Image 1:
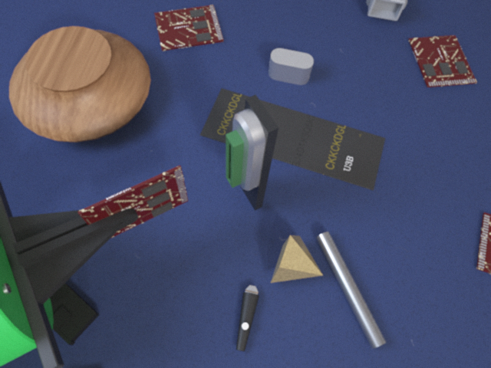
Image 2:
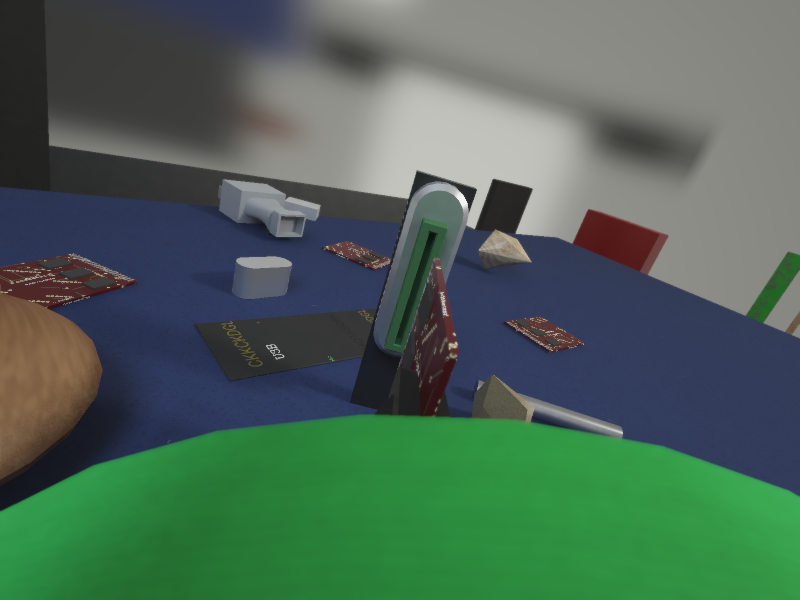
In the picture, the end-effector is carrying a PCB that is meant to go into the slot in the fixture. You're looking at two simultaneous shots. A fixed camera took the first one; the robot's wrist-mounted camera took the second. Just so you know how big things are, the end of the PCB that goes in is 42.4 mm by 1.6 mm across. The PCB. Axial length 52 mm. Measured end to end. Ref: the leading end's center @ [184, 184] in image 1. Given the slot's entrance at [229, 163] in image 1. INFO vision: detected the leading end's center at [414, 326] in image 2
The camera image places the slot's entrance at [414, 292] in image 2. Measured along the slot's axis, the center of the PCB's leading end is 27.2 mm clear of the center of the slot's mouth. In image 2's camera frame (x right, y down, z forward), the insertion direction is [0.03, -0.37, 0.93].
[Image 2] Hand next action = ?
It's lined up and straight, so slide it straight in.
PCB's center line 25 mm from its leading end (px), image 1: [141, 204]
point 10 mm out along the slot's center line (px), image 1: [213, 171]
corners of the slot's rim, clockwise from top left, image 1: [228, 141], [230, 145], [229, 182], [228, 179]
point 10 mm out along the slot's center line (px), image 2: [414, 303]
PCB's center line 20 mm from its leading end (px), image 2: [414, 361]
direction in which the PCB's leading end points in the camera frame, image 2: [0.03, -0.37, 0.93]
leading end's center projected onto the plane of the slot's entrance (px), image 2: [414, 292]
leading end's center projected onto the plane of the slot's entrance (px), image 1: [229, 163]
